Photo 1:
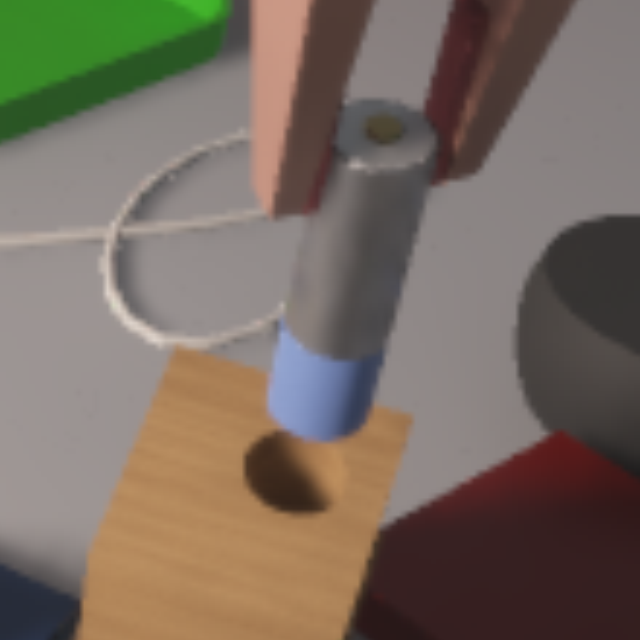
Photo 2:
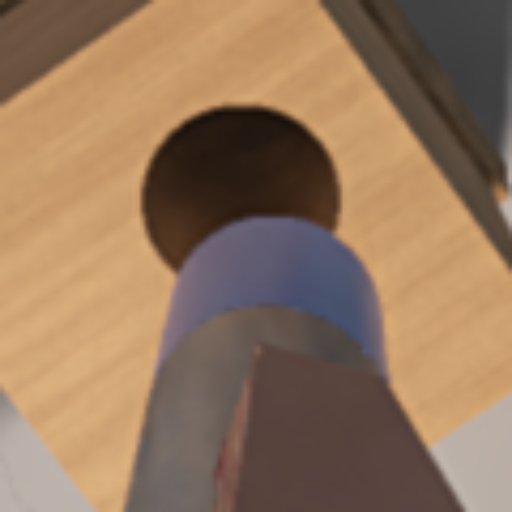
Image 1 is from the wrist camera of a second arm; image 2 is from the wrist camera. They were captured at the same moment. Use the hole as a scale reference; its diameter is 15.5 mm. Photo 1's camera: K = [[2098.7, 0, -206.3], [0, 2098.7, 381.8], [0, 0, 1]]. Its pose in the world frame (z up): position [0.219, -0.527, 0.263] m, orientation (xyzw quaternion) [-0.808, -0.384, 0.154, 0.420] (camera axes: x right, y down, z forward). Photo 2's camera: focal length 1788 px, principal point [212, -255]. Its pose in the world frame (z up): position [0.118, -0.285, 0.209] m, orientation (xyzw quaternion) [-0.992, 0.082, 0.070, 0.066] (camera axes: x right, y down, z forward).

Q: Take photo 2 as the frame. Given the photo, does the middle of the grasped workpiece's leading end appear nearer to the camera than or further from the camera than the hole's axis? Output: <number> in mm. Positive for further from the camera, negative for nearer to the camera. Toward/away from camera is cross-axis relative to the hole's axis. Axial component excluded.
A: +1
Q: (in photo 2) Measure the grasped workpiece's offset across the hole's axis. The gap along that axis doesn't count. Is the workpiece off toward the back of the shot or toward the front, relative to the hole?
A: Toward the back
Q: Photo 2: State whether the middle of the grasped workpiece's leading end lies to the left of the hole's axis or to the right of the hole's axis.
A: right
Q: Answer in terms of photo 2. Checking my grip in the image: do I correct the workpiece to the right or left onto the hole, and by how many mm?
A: Left, 2 mm
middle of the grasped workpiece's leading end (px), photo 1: [317, 405]
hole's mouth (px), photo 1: [295, 471]
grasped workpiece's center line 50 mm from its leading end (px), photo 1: [382, 133]
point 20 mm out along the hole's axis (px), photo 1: [316, 390]
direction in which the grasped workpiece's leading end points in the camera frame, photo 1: [0.02, 0.68, 0.73]
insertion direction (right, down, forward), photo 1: [0.04, 0.61, 0.79]
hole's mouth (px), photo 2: [241, 200]
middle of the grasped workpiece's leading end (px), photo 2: [275, 320]
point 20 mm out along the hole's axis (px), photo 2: [251, 314]
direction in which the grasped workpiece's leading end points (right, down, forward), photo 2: [0.06, -0.05, 1.00]
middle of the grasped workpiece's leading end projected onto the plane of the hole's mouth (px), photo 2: [262, 211]
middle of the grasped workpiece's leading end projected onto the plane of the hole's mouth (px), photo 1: [298, 482]
